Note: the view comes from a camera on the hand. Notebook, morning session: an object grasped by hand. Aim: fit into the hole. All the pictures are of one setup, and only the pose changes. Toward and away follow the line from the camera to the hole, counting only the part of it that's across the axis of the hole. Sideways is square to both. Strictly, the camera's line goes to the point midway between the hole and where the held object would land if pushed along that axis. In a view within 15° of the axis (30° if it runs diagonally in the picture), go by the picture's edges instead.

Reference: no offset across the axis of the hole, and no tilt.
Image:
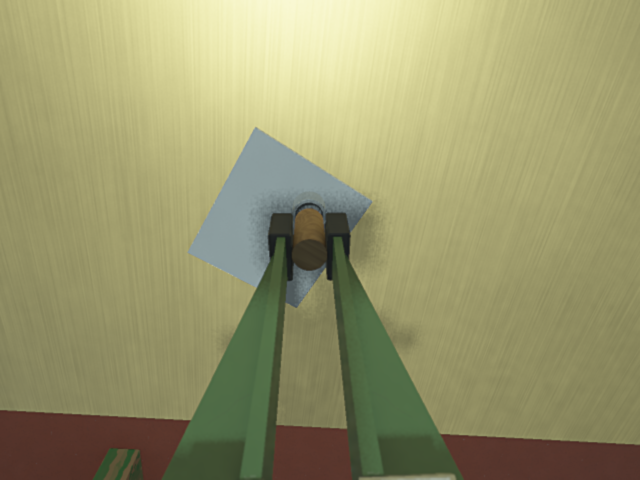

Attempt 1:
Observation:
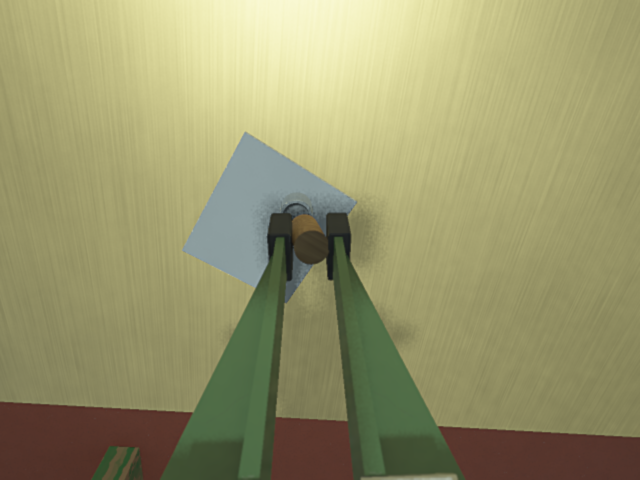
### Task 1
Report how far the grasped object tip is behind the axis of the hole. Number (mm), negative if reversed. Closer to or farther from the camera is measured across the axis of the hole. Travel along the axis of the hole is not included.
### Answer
-1
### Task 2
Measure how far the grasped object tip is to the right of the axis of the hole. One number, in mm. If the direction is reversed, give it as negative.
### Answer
5
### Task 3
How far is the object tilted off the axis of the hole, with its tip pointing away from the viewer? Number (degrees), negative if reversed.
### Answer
10
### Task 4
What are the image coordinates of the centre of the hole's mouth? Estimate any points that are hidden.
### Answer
(296, 215)
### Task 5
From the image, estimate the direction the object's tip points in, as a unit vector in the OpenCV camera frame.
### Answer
[-0.12, -0.25, 0.96]
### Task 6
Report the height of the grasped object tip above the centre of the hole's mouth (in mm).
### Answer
19 mm

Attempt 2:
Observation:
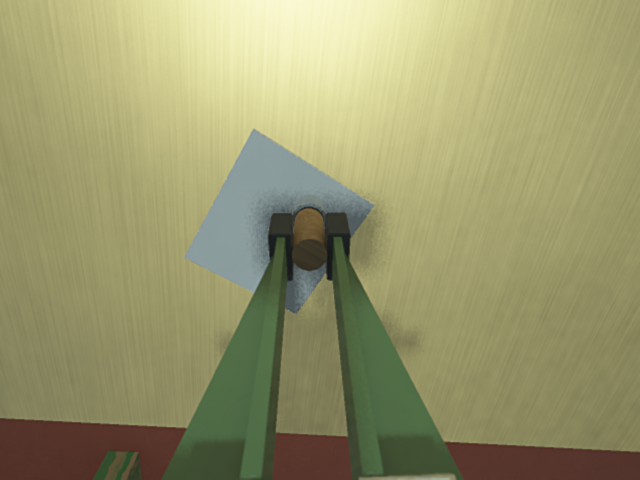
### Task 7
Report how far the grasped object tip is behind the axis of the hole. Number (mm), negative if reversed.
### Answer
0
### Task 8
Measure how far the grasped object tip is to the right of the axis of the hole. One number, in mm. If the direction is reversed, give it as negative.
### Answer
0
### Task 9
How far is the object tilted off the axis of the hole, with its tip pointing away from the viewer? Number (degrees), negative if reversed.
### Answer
0
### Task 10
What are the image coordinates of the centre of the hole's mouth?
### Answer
(309, 220)
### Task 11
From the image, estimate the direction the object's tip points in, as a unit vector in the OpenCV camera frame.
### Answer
[-0.03, -0.41, 0.91]
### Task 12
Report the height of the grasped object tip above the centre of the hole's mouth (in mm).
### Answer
2 mm

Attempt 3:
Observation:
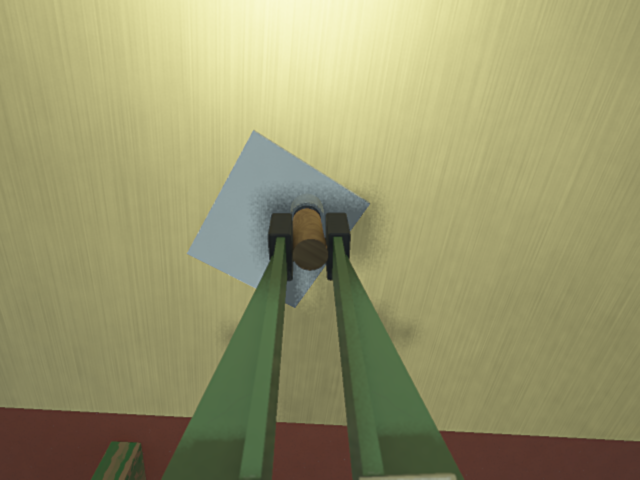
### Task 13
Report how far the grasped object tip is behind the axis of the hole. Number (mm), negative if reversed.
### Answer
-2
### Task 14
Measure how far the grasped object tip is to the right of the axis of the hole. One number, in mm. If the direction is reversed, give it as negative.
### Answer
0
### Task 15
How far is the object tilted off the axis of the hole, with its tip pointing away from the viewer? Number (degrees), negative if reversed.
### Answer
1
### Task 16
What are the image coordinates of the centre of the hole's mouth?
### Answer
(306, 218)
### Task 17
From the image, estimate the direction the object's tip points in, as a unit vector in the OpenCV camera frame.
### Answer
[-0.07, -0.40, 0.91]
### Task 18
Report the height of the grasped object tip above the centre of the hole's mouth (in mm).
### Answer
10 mm

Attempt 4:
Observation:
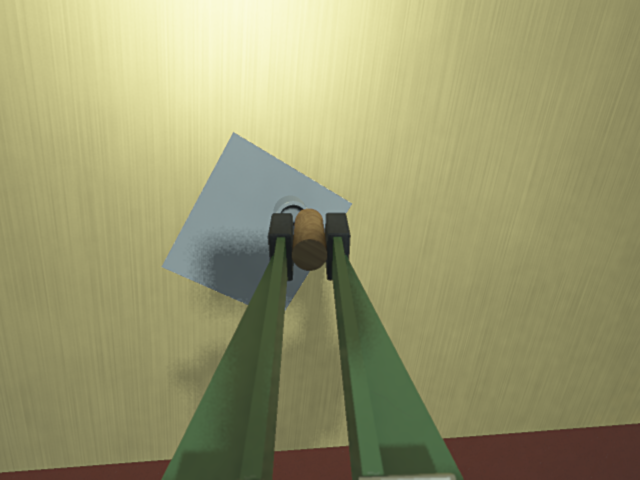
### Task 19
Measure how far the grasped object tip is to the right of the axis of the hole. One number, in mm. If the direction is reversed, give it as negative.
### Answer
6
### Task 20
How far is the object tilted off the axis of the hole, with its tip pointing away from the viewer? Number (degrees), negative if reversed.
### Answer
-1
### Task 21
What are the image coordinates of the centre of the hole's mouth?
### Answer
(293, 218)
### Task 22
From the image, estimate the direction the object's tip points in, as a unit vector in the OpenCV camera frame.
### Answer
[-0.03, -0.41, 0.91]
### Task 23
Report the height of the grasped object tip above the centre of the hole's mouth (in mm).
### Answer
7 mm

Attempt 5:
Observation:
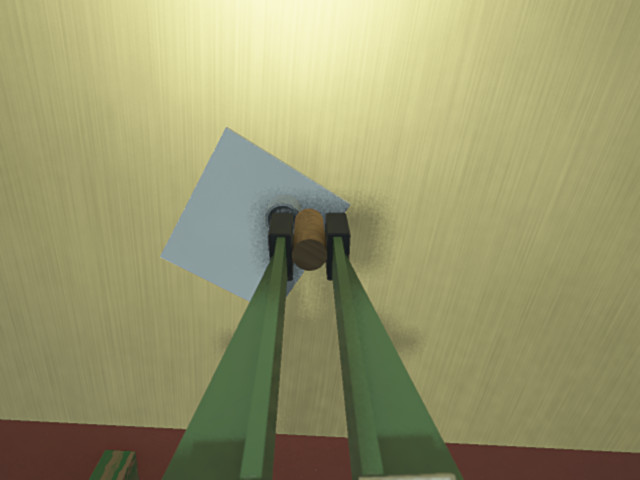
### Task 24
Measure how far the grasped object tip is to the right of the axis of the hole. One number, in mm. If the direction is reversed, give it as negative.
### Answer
13
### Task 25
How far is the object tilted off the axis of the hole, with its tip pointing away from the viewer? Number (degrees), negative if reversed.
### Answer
0
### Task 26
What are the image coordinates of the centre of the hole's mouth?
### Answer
(282, 219)
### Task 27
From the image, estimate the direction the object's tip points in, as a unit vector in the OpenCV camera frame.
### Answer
[-0.03, -0.41, 0.91]
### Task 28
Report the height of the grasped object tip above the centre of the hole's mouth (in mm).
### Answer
2 mm

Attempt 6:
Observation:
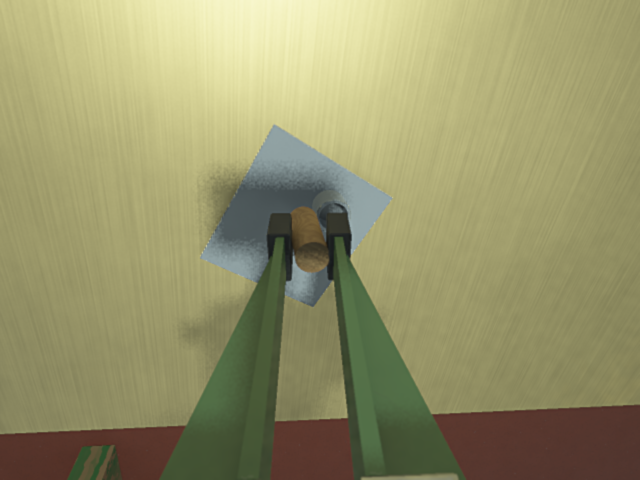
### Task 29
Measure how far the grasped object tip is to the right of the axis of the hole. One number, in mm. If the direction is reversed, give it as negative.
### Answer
-14
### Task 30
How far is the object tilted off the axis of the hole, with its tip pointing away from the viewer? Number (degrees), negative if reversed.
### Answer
0
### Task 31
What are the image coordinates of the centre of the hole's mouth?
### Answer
(333, 216)
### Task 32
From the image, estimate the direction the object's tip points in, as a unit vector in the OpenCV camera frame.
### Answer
[-0.14, -0.46, 0.88]
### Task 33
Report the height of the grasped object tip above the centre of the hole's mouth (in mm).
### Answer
1 mm
